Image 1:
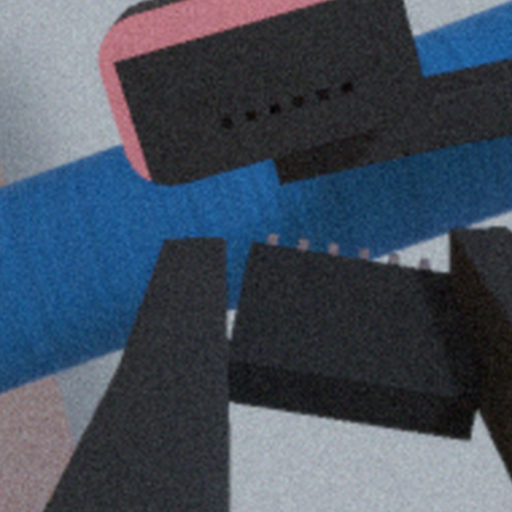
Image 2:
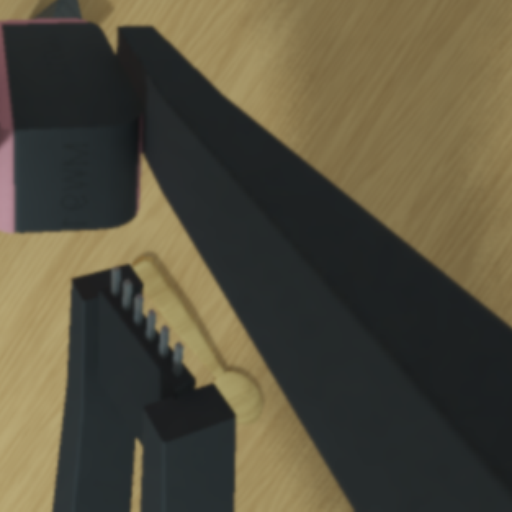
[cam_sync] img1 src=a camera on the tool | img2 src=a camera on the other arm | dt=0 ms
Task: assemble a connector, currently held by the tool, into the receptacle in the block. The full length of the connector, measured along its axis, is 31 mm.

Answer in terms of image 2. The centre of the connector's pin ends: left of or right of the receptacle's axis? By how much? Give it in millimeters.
right, 11.9 mm
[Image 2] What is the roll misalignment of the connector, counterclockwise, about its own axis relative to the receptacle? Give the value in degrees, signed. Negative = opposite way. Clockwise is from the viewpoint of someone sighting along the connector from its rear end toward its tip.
-24.3
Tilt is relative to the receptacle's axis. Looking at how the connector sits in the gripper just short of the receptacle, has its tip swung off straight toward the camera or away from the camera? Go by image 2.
Its tip has swung 7.6° toward the camera.
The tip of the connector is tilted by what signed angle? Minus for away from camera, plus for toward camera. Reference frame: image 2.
+7.6°
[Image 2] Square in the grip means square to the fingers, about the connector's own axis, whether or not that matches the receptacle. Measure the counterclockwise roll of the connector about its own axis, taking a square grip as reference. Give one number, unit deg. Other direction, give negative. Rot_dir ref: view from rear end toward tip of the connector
-9.1
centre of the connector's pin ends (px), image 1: (348, 250)
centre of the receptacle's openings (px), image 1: (286, 106)
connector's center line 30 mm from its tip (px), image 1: (348, 393)
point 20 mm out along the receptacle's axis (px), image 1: (296, 142)
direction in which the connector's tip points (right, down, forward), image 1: [0.05, -0.23, 0.97]
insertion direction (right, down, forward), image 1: [-0.07, -0.17, 0.98]
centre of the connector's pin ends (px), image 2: (145, 304)
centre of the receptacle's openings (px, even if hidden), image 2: (81, 153)
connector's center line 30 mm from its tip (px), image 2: (139, 420)
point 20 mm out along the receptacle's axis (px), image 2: (79, 255)
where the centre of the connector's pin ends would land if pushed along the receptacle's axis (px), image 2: (151, 158)
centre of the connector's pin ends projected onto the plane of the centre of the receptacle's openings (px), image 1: (324, 178)
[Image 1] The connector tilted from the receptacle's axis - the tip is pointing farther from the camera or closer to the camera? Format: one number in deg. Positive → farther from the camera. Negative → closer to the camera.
-1.6
